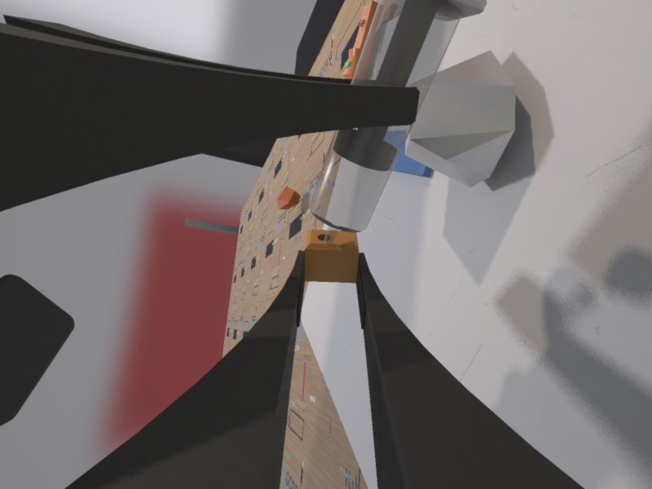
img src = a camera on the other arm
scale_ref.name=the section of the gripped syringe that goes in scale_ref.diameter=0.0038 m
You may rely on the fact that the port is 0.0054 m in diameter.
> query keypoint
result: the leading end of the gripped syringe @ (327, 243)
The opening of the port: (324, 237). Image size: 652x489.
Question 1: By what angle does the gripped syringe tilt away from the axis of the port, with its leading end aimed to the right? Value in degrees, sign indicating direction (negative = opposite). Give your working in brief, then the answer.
Leading end at (327, 243)
50 mm back along its center line: (383, 101)
If it were straight, that would be at (333, 91)
The difference has a component of 49.9 px to the right
At about 3.47 px/mm, that's 49.9 / 3.47 = 14.4 mm
Its rear end leans asin(14.4 / 50) = 17° that way, so its leading end points to the left
Answer: -17

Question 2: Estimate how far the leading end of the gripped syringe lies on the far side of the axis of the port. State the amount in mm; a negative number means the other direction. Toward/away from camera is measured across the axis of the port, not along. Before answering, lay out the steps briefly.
Leading end at (327, 243), port at (324, 237)
Gap along the axis ≈ 1.2 mm
Pushed straight in, it lands at (327, 246)
Its miss has a component of 9.0 px nearer to the camera
Scale that way ≈ 1.3 px/mm
Offset = 9.0 / 1.3 = 6.9 mm
Answer: -6.9
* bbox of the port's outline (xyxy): [317, 234, 331, 240]
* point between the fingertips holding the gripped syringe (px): (398, 100)
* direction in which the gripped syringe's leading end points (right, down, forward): [-0.32, 0.82, 0.48]
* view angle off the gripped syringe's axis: 62 deg
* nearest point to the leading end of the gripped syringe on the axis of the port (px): (324, 234)
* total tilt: 17 deg
